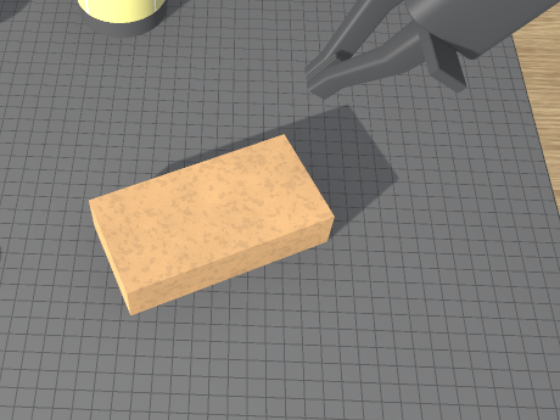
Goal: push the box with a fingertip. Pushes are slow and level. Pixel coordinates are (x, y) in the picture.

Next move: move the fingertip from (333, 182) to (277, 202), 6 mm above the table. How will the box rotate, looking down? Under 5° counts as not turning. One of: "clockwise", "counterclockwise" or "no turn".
no turn
